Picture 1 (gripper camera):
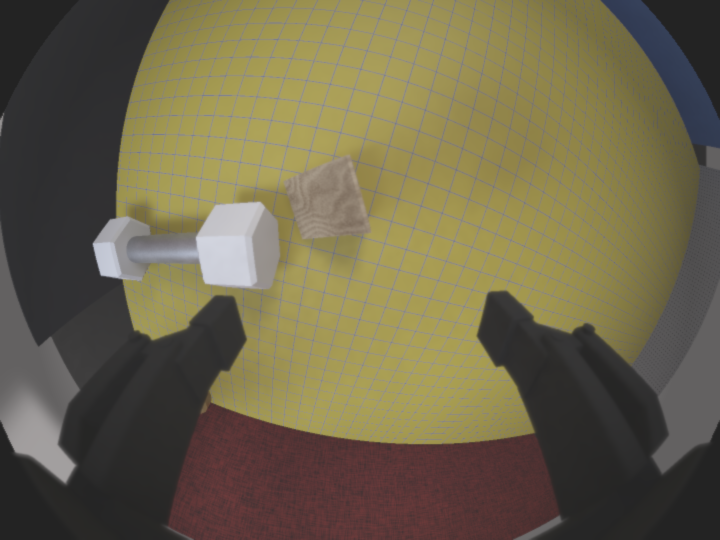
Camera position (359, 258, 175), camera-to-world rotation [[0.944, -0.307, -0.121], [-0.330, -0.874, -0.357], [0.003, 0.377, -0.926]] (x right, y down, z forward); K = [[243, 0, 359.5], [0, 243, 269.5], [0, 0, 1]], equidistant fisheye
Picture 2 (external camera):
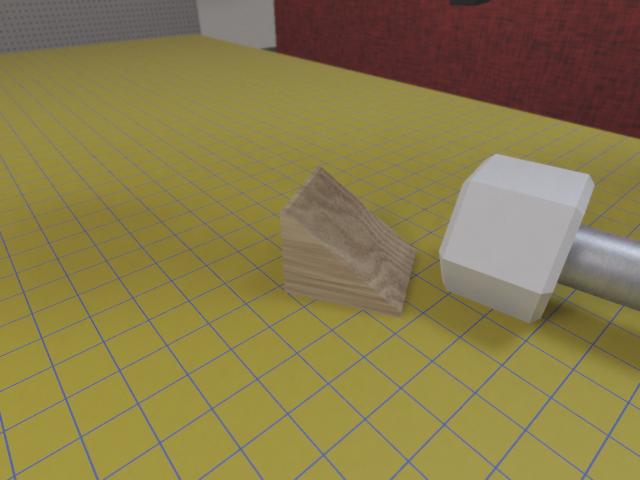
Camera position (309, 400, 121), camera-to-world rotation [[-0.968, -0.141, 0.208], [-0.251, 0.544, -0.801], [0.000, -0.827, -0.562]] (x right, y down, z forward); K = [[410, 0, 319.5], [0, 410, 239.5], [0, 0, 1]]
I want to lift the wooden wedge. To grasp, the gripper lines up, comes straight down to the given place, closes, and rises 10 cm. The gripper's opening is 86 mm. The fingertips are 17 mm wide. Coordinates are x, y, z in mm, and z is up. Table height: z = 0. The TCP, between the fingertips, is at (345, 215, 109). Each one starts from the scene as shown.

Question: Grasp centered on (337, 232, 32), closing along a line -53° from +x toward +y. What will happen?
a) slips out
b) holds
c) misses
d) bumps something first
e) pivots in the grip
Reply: a

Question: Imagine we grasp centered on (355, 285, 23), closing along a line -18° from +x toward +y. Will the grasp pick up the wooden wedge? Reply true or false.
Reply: false

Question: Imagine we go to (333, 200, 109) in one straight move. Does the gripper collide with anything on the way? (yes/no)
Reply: no

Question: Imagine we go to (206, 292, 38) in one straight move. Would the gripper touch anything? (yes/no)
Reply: yes
